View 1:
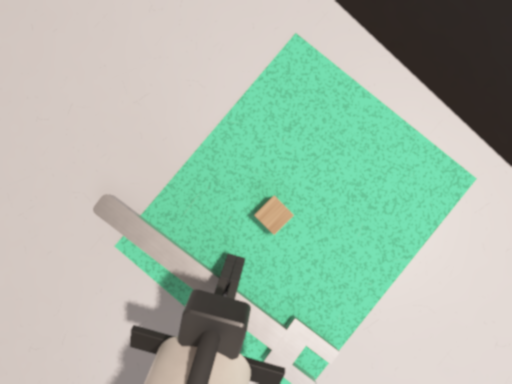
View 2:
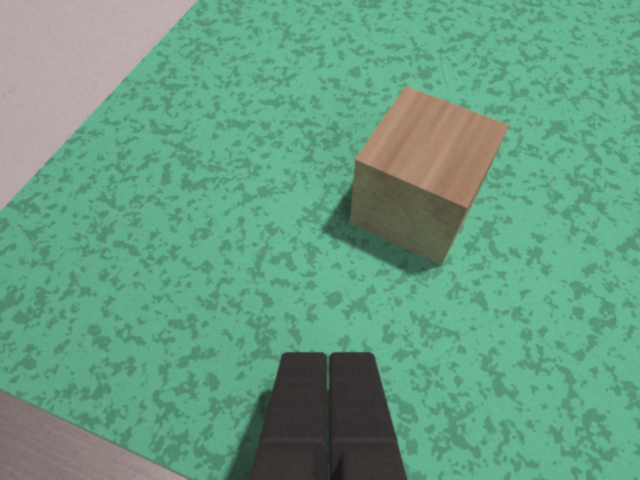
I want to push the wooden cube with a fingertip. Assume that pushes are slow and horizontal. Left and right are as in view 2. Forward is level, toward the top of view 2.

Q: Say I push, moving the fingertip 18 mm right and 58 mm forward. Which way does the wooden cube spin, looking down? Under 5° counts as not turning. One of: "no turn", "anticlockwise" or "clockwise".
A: clockwise

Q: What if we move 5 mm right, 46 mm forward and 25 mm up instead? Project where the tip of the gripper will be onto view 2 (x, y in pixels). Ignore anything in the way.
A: (348, 157)

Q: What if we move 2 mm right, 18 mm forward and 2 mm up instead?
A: (336, 320)

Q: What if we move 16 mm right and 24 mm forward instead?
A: (394, 298)
